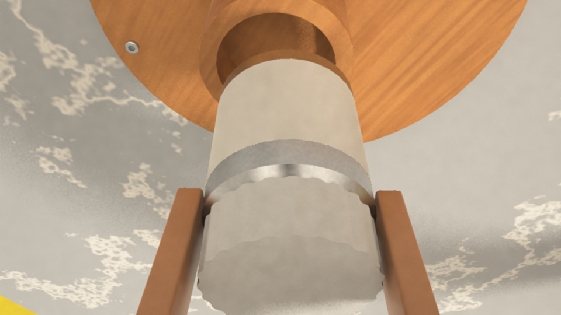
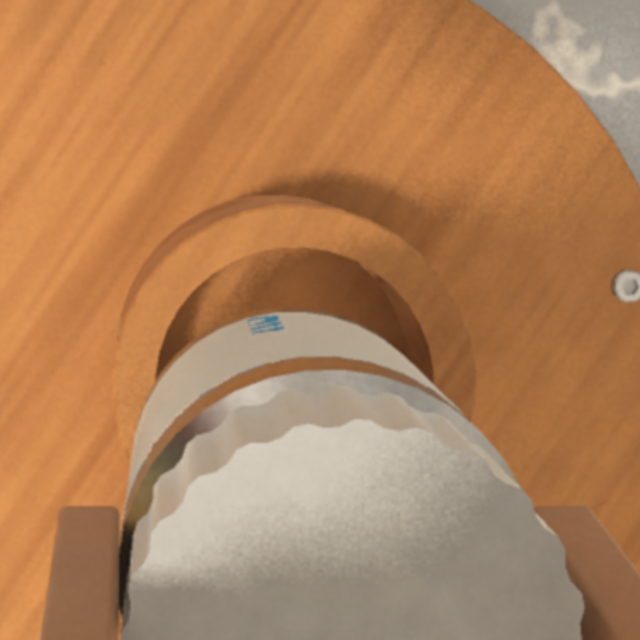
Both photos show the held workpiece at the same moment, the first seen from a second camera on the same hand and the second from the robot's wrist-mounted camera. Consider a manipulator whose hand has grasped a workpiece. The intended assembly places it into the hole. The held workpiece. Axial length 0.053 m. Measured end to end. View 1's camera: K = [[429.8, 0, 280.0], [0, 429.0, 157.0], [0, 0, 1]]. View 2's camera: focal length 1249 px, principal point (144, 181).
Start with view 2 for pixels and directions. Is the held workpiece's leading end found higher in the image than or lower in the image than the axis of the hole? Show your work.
Leading end at (287, 457), hole at (294, 386)
Gap along the axis ≈ 21.7 mm
Pushed straight in, it lands at (268, 415)
Its miss has a component of 29.2 px down in the image
Scale that way ≈ 7.61 px/mm
Offset = 29.2 / 7.61 = 3.8 mm
So: lower

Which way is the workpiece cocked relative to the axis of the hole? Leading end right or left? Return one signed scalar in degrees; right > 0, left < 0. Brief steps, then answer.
Leading end at (287, 457)
50 mm back along its center line: (347, 634)
If it were straight, that would be at (365, 630)
The difference has a component of 17.3 px left
At about 13.64 px/mm, that's 17.3 / 13.64 = 1.3 mm
Its rear end leans asin(1.3 / 50) = 1° that way, so its leading end points right
So: 1

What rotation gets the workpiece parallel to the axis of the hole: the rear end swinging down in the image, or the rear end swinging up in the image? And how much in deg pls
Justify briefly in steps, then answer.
Leading end at (287, 457)
50 mm back along its center line: (347, 634)
If it were straight, that would be at (365, 630)
The difference has a component of 4.0 px down in the image
At about 13.47 px/mm, that's 4.0 / 13.47 = 0.3 mm
Its rear end leans asin(0.3 / 50) = 0° that way
So: 0 deg
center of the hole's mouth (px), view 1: (275, 68)
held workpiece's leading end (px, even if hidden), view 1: (286, 103)
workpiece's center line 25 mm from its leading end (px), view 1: (287, 172)
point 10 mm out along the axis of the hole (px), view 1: (274, 88)
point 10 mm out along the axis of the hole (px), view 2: (304, 402)
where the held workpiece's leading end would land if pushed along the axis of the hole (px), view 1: (287, 57)

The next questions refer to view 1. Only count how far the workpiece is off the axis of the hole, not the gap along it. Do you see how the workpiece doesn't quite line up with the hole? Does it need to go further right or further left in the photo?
It needs to go further left.

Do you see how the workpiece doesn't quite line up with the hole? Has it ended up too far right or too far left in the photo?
It's ended up too far right.
